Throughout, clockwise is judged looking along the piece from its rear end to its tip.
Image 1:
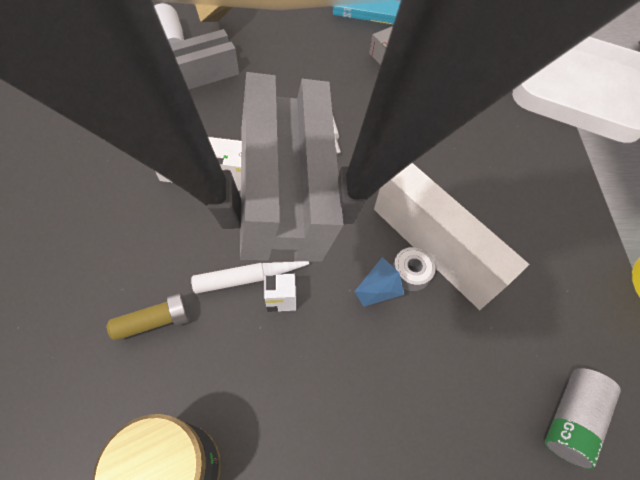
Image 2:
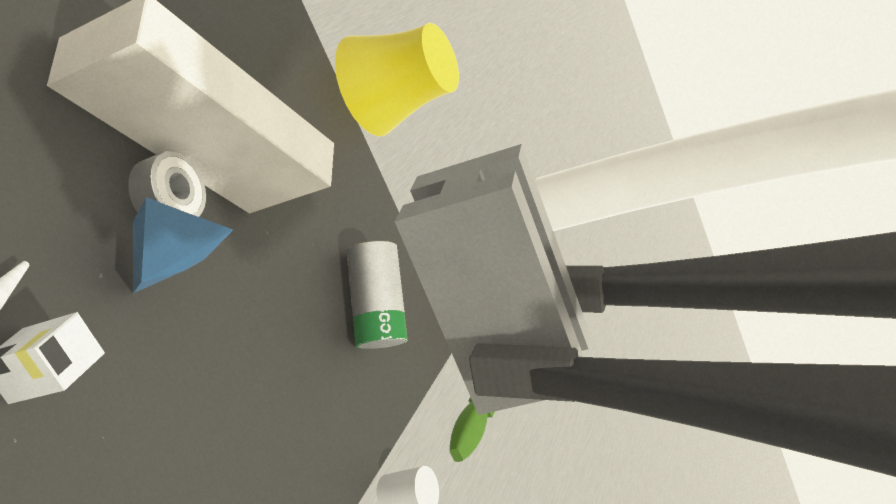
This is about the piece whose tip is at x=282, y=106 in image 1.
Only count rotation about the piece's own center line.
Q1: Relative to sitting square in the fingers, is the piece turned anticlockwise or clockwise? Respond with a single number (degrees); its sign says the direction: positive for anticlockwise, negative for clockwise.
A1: -10

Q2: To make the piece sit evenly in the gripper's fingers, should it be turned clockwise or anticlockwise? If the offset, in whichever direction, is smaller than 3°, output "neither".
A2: Anticlockwise
